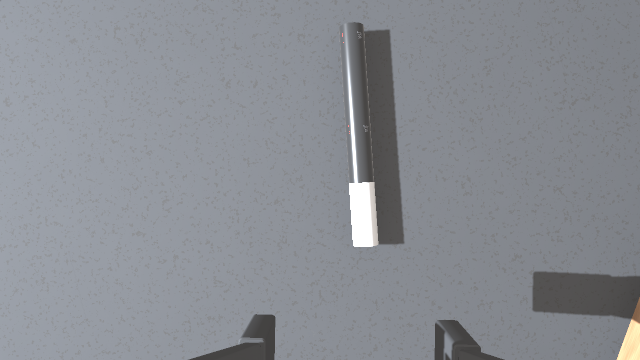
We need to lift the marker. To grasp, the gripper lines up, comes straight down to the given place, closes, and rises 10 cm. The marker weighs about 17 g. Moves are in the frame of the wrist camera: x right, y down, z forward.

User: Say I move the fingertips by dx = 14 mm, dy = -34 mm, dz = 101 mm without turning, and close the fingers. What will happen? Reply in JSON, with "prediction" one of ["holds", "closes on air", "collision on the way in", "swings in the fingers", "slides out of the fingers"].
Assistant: {"prediction": "holds"}

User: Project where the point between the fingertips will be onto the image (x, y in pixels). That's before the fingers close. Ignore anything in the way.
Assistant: [361, 229]

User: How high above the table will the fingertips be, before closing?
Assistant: 5 mm
